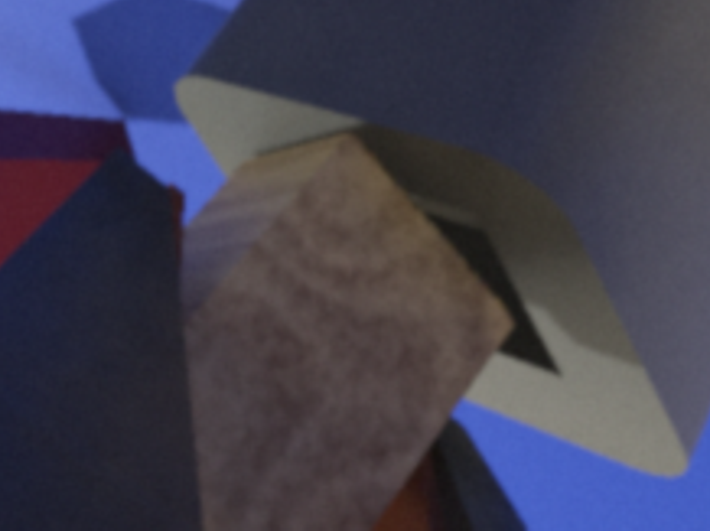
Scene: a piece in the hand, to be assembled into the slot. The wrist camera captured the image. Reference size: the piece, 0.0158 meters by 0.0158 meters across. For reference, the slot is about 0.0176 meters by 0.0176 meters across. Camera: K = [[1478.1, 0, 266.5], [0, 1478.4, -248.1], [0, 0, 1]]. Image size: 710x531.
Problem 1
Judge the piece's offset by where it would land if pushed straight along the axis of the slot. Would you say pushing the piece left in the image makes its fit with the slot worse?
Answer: Yes
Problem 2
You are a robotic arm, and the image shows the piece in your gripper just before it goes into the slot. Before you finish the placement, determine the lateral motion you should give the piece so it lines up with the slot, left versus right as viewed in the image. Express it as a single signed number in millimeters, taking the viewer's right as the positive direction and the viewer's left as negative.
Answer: +3 mm
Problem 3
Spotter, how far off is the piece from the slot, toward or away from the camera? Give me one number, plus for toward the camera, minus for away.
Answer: +3 mm
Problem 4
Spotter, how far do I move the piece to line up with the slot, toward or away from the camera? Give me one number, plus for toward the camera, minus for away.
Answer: -3 mm
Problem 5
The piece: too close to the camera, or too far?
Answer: Too close
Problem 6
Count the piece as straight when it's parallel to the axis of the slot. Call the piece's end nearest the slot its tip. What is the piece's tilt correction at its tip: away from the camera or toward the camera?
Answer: The tip needs 2° toward the camera.
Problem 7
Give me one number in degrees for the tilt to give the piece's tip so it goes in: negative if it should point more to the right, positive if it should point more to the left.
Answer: +6°
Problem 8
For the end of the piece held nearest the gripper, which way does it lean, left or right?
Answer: left
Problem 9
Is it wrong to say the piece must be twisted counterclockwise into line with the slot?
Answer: Yes
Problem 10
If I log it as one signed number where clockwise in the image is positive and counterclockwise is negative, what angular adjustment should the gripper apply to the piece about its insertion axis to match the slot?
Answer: 30°
